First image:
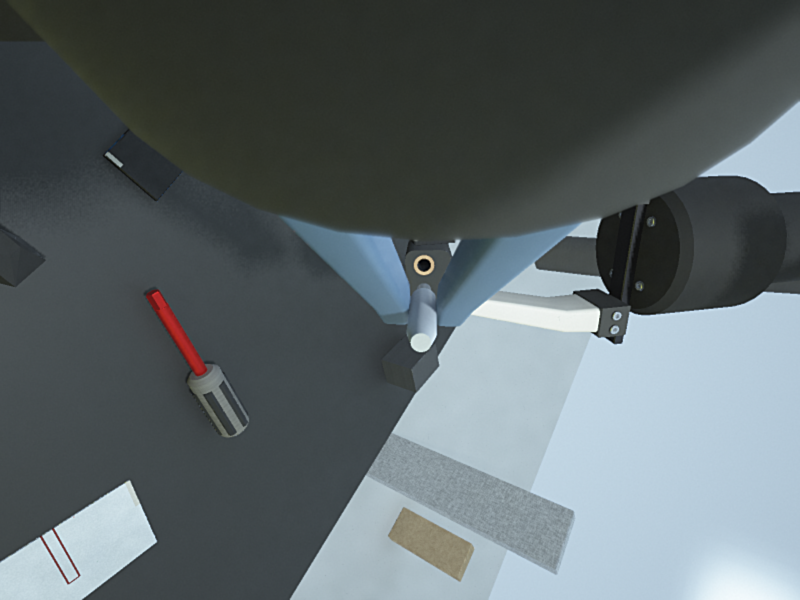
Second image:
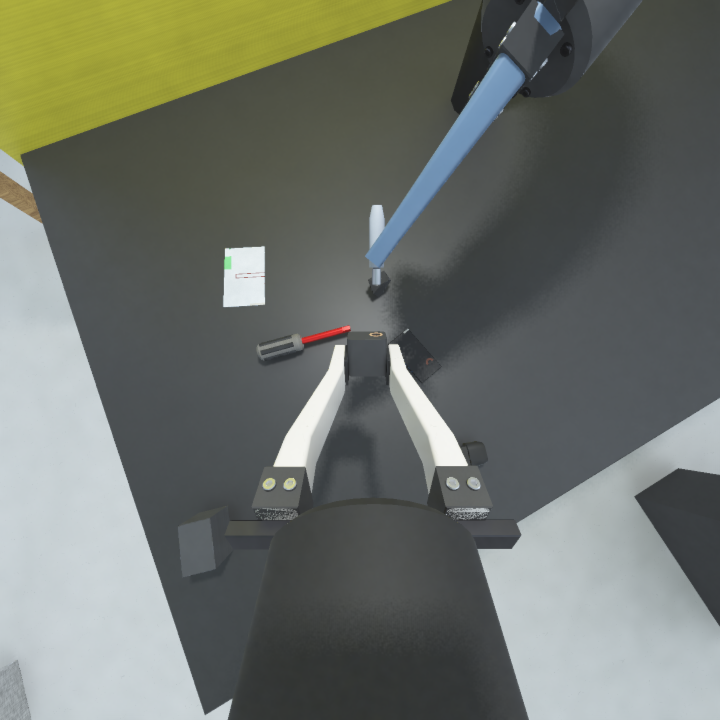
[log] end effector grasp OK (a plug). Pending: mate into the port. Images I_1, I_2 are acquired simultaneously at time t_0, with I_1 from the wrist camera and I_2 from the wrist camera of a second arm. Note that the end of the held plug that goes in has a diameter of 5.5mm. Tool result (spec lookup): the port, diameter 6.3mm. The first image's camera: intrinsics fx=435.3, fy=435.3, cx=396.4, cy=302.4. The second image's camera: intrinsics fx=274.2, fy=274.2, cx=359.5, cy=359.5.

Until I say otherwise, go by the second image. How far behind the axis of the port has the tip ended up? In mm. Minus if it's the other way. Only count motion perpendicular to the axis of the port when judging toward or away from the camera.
-0.3
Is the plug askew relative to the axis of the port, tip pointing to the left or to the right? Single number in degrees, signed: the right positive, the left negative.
0
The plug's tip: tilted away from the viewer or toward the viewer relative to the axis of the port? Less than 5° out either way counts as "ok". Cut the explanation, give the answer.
ok
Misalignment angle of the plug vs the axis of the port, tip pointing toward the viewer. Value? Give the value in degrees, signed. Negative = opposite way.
0
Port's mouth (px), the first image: (424, 265)
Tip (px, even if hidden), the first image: (423, 289)
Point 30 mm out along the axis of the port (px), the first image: (423, 287)
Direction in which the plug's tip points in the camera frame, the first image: [0.08, -0.36, 0.93]
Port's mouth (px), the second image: (376, 334)
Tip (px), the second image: (376, 285)
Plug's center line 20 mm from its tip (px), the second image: (376, 251)
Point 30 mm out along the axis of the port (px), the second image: (376, 289)
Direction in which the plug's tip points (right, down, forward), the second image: [0.02, 0.93, 0.36]
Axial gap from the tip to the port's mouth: 32.7 mm
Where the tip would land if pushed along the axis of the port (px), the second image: (376, 334)
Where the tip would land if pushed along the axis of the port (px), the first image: (424, 265)
